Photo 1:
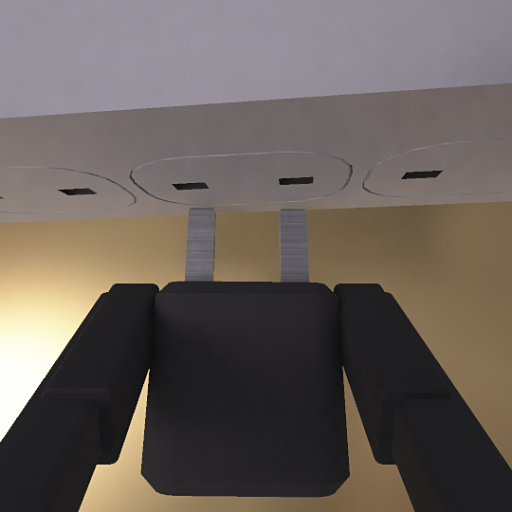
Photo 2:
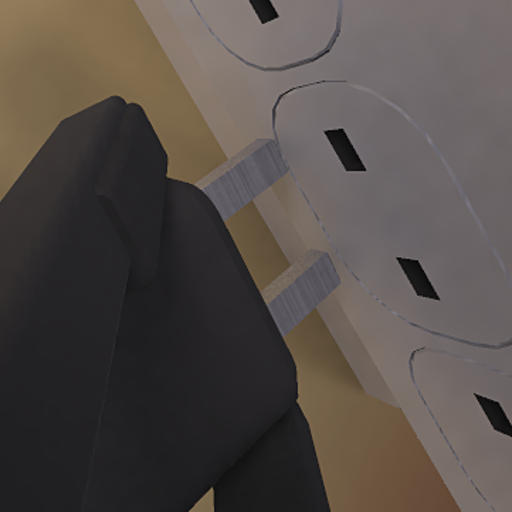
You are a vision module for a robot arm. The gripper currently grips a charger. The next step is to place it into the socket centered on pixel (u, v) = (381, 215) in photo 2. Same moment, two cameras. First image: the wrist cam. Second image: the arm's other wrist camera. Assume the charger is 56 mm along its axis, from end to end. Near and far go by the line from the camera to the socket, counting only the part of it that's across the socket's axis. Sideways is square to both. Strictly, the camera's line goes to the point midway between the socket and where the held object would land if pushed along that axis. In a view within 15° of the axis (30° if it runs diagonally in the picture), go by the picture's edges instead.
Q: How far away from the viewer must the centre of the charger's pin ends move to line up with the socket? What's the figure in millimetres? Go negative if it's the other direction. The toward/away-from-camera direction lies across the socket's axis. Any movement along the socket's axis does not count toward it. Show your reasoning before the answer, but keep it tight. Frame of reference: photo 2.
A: Photo 2: tip at (301, 209), socket at (381, 215)
Photo 1: tip at (247, 210), socket at (242, 183)
Let g be the gap along the axis, d the offset away from photo 2's camera, and s the offset downward in photo 2
s ≈ -8.3 mm
In photo 2 it looks 9.1 mm out along the axis: 0.86 g + 0.51 d + 0.03 s = 9.1
In photo 1 it looks 1.1 mm across the axis (right is positive): 0.51 d + 0.86 s = 1.1
Solving: g = 1.3 mm, d = 16.2 mm
Final answer: -16.2

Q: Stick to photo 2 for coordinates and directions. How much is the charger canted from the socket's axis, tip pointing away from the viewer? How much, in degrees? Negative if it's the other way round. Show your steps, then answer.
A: Tip at (301, 209)
30 mm back along its center line: (163, 323)
If it were straight, that would be at (162, 325)
The difference has a component of 2.1 px toward the viewer
At about 1.31 px/mm, that's 2.1 / 1.31 = 1.6 mm
Its back end leans asin(1.6 / 30) = 3° that way, so its tip points away from the viewer
Final answer: 3

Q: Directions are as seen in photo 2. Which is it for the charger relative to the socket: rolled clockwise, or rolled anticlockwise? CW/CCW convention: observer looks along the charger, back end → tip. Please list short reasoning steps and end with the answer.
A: Across its tip, its midline runs from (266, 137) to (334, 279)
Matched to the socket, that would run from (261, 137) to (341, 280)
So it's rolled about 7° clockwise
Final answer: clockwise
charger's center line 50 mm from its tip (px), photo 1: (245, 447)
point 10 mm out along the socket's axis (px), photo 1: (243, 231)
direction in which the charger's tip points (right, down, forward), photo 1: [0.01, -0.93, 0.36]
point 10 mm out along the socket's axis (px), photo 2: (334, 257)
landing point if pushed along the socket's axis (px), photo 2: (307, 204)
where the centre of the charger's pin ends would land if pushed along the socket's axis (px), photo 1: (247, 204)

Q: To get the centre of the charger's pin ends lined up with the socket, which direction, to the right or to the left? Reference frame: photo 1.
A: left

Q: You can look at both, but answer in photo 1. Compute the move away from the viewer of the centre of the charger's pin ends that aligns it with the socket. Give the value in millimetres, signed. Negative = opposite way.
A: -18.0

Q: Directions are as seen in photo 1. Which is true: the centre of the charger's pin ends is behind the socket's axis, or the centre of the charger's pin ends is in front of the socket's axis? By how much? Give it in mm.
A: behind, 18.0 mm
